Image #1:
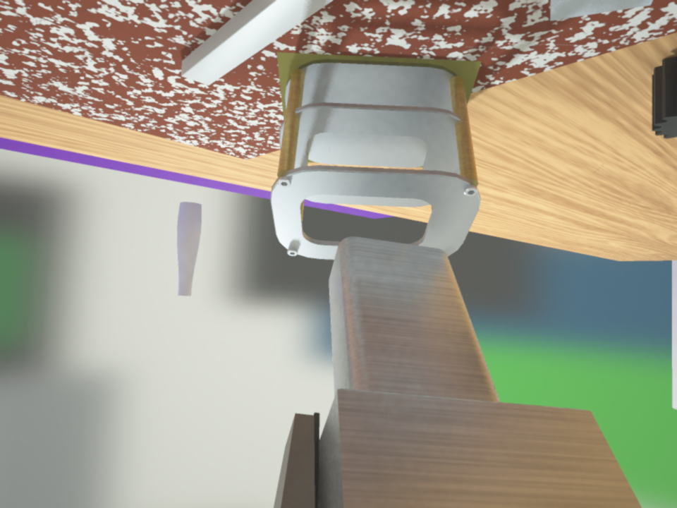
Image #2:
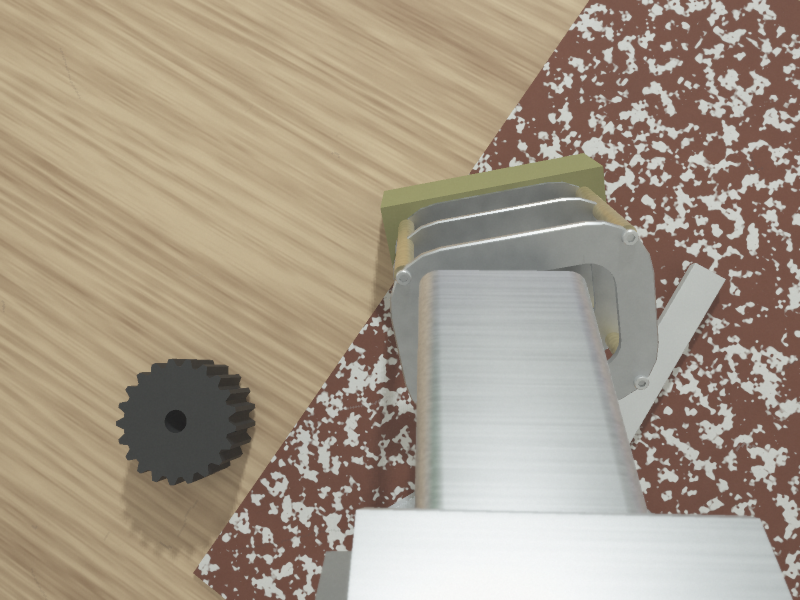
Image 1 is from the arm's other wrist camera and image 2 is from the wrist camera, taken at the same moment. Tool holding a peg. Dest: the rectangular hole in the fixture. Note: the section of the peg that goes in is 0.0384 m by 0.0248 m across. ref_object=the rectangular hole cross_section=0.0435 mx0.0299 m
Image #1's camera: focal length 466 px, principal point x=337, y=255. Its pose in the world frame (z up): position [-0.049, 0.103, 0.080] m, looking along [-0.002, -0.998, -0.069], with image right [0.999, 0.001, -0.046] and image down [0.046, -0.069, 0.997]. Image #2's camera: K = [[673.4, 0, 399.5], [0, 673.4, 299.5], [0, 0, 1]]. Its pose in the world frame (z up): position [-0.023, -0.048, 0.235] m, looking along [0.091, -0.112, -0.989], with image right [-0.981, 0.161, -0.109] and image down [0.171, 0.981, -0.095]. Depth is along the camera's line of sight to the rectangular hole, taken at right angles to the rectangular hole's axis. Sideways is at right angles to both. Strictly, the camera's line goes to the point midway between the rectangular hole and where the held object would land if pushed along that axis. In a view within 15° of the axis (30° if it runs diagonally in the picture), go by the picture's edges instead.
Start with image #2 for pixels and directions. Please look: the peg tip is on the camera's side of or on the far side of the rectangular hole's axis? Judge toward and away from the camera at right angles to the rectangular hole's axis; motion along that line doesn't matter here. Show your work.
Image #2: leading end at x=499, y=310, rectangular hole at x=534, y=327
Image #1: leading end at x=387, y=270, rectangular hole at x=364, y=223
Let g be the gap along the axis, d the offset away from image #2's camera, and s the offset to the right in image #2
s ≈ -6.6 mm
In image #2 it looks -6.6 mm out along the axis: 0.43 g + 0.9 d + 0.04 s = -6.6
In image #1 it looks 16.1 mm out along the axis: 0.82 g - 0.57 d + 0.07 s = 16.1
Solving: g = 11.5 mm, d = -12.5 mm
So: camera's side

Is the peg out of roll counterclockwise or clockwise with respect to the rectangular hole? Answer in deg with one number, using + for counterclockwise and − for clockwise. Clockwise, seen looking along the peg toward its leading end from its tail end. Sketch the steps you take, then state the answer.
Across its leading end, its midline runs from x=418, y=310 to x=580, y=311
Matched to the rectangular hole, that would run from x=420, y=321 to x=581, y=300
So it's rolled about 11° clockwise
So: -11

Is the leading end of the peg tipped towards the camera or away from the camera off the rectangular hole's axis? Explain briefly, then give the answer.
If it were straight, the peg would be seen about 23° from end-on
It's seen about 43° from end-on
Its tail end leans 43 - 23 = 20° away from the camera, so its leading end points towards the camera
So: towards
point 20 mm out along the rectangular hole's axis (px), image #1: x=364, y=275
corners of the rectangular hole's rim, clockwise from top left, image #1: x=298, y=193, x=437, y=199, x=420, y=249, x=302, y=244
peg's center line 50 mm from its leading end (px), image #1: x=411, y=393
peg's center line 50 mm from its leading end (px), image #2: x=520, y=495
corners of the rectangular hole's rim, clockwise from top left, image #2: x=441, y=288, x=614, y=258, x=623, y=365, x=460, y=391
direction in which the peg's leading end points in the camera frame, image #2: [0.03, -0.66, 0.75]
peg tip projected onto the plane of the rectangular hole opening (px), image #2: x=494, y=293
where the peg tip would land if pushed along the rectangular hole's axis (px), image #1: x=386, y=242
